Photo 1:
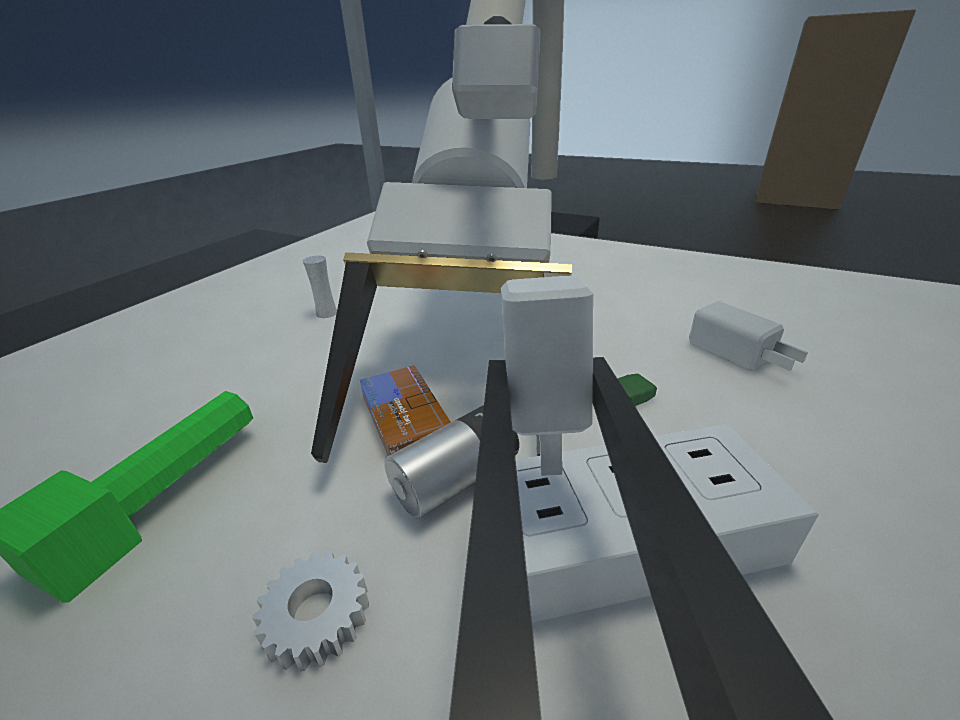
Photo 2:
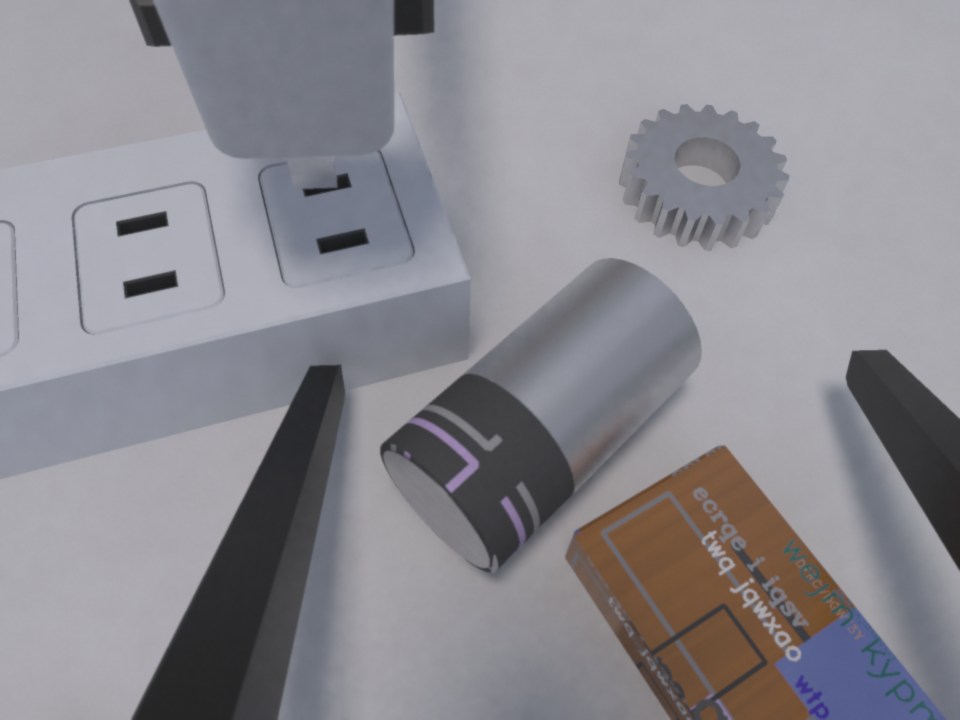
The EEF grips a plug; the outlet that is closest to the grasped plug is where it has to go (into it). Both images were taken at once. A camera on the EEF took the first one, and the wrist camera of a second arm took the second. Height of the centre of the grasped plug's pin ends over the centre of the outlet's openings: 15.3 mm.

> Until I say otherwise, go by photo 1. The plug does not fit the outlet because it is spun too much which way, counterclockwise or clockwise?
clockwise
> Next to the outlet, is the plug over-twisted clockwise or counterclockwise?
clockwise
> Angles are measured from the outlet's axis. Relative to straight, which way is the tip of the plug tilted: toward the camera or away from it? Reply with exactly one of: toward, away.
toward
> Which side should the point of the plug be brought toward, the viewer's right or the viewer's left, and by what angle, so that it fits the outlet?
The viewer's left, 5°
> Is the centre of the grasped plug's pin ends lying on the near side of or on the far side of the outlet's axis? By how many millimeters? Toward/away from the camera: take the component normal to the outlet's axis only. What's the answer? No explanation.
0.4 mm to the far side
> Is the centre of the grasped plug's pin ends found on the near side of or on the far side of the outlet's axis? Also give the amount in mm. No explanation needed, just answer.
0.4 mm to the far side
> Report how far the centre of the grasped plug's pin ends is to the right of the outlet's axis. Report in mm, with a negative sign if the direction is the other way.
1.0
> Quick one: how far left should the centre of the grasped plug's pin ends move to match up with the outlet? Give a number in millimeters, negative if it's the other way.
1.0
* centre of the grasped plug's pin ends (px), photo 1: [548, 463]
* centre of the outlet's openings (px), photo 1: [543, 497]
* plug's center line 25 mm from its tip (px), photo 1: [546, 390]
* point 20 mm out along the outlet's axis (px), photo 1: [546, 453]
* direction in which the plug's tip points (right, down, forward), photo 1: [0.07, 0.94, 0.33]
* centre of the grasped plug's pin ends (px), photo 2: [314, 147]
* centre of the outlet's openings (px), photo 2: [334, 212]
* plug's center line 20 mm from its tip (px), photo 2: [298, 62]
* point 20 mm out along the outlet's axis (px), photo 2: [316, 122]
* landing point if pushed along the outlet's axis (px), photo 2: [328, 214]
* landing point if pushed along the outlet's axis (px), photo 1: [546, 496]
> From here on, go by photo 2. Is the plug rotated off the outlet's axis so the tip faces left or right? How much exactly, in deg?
1° left
